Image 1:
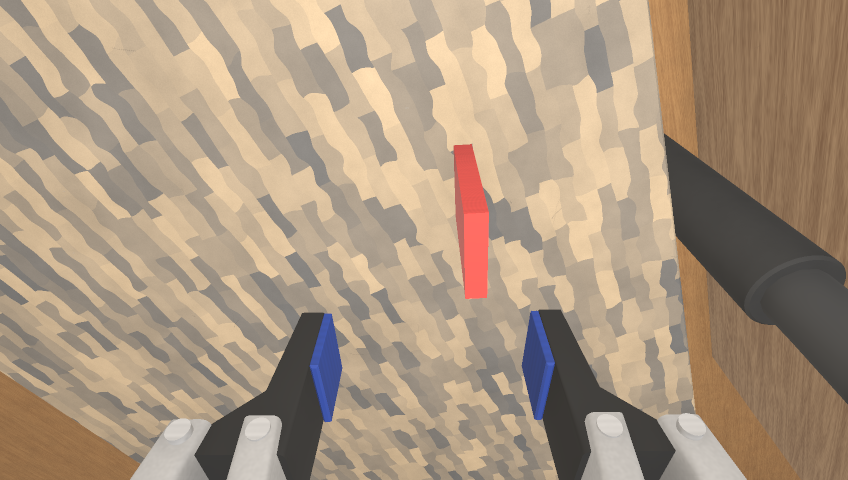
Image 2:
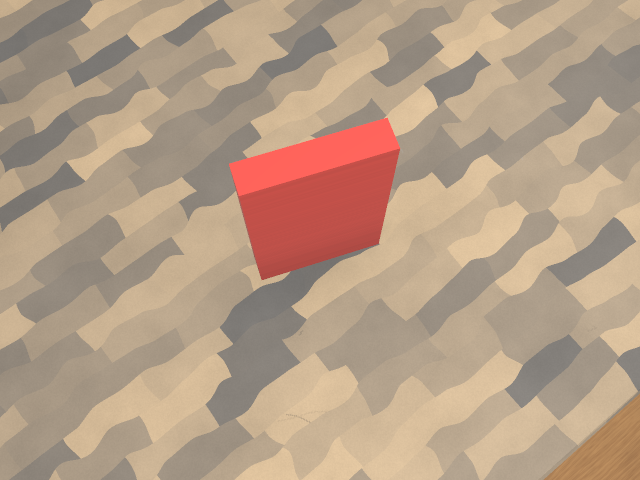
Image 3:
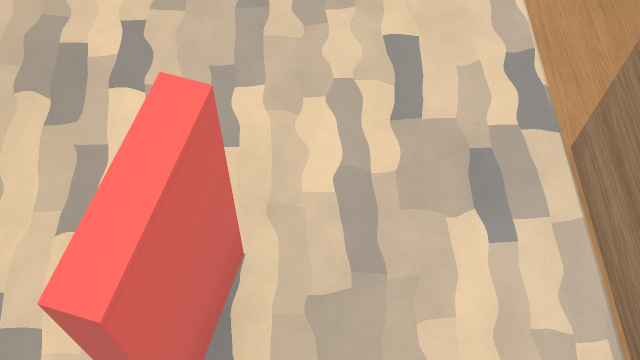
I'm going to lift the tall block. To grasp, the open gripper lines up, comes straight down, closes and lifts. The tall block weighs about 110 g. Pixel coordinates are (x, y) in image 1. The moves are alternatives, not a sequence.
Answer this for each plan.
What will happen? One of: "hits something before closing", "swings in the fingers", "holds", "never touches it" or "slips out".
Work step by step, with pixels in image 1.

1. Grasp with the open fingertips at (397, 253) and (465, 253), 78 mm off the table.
Way in: a finger hits the tall block at (470, 270).
Answer: hits something before closing

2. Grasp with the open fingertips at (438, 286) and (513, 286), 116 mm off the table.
Way in: clear.
Between the pads: nothing. They close 3 mm short of it.
Answer: never touches it

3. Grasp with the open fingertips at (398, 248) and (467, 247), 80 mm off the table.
Way in: a finger hits the tall block at (472, 262).
Answer: hits something before closing
